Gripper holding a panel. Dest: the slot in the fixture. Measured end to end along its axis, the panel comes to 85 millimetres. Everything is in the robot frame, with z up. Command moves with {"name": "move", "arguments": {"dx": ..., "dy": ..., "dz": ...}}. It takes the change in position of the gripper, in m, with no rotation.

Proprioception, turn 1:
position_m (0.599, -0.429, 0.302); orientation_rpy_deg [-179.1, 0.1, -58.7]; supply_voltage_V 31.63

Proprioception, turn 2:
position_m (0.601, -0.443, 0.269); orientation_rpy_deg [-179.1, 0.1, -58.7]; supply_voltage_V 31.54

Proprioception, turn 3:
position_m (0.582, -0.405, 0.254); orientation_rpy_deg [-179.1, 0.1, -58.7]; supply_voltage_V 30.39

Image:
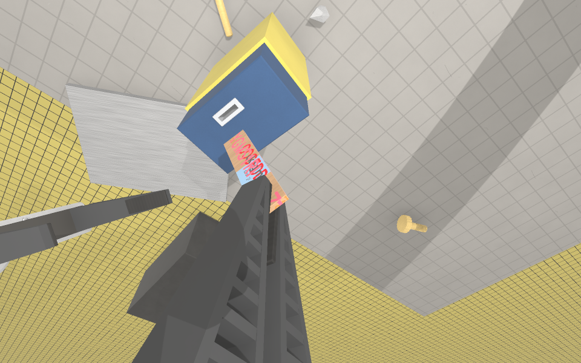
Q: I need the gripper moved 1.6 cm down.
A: {"name": "move", "arguments": {"dx": 0.000, "dy": 0.000, "dz": -0.016}}
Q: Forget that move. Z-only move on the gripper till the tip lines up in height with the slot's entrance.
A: {"name": "move", "arguments": {"dx": 0.000, "dy": 0.000, "dz": -0.026}}
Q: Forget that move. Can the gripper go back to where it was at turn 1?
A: {"name": "move", "arguments": {"dx": 0.017, "dy": -0.024, "dz": 0.048}}
